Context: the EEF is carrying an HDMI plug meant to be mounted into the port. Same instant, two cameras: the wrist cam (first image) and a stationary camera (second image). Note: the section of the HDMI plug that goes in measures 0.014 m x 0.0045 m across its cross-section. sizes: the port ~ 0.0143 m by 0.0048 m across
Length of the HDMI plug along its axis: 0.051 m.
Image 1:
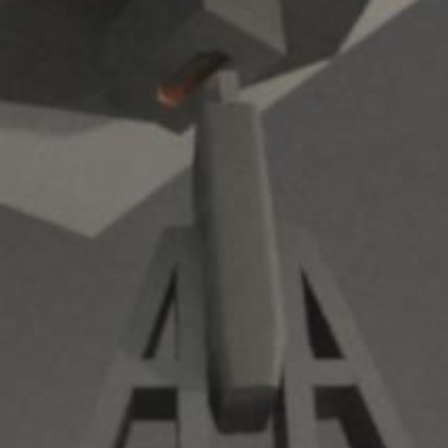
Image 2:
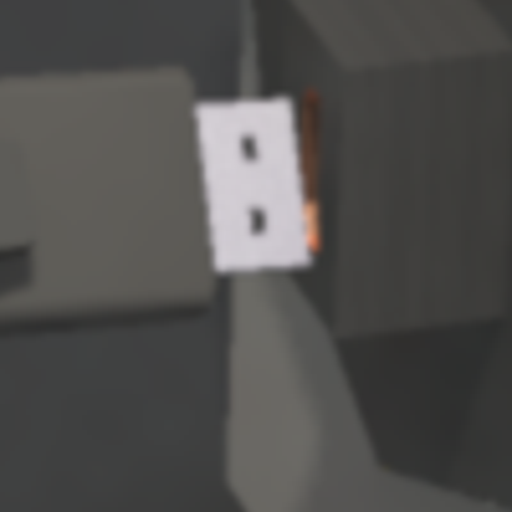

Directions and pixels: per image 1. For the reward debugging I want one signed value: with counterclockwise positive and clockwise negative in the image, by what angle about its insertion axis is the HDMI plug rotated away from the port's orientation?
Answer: 37°
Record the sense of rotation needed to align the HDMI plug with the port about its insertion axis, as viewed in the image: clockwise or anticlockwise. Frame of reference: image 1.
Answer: clockwise
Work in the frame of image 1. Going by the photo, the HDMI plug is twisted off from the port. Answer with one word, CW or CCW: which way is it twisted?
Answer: CCW
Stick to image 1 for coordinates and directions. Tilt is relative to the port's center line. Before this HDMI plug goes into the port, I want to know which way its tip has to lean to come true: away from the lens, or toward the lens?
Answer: Toward the lens
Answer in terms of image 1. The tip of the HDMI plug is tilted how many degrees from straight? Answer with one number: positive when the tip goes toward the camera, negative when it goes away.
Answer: -2°
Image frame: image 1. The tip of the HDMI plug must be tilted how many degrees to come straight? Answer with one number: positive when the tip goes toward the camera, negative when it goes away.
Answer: +2°
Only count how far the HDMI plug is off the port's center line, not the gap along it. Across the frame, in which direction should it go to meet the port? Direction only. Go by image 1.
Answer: left
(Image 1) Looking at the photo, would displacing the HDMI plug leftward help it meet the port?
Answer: Yes
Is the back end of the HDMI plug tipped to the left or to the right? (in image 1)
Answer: right
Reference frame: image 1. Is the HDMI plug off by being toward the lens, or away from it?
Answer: Away from the lens, 2.7 mm.
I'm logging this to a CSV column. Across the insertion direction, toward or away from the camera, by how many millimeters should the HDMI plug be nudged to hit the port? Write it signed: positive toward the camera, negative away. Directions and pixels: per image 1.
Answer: 2.7
